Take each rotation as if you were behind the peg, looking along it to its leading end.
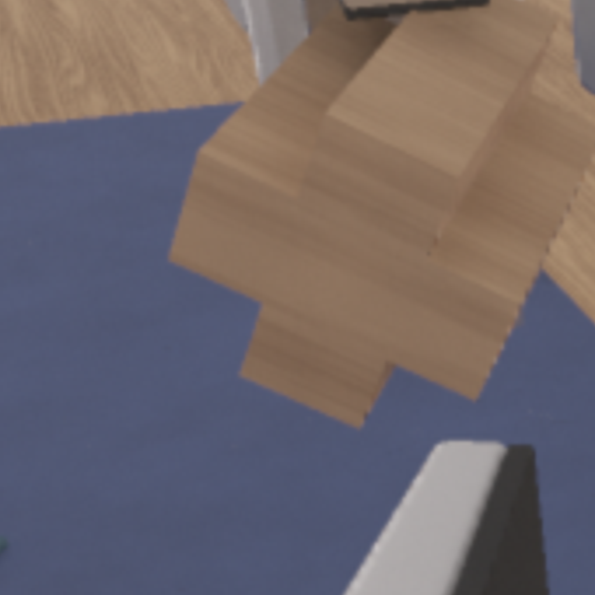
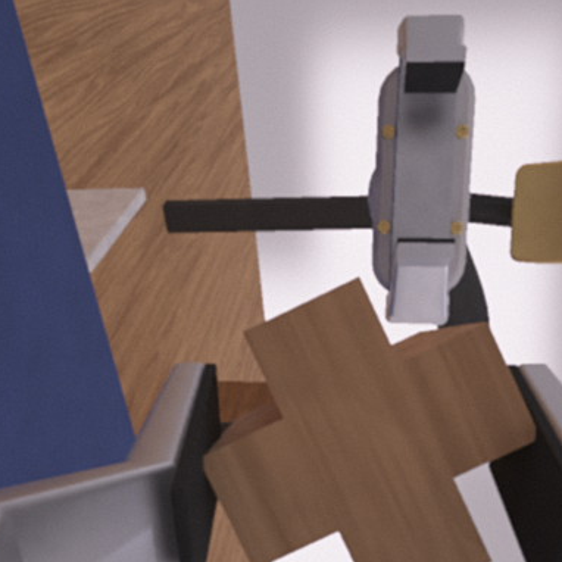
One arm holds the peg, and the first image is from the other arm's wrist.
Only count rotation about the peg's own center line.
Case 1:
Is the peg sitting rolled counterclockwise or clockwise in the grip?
Counterclockwise

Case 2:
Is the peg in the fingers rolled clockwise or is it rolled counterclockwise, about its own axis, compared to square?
Counterclockwise

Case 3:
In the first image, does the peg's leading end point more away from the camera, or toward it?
Toward
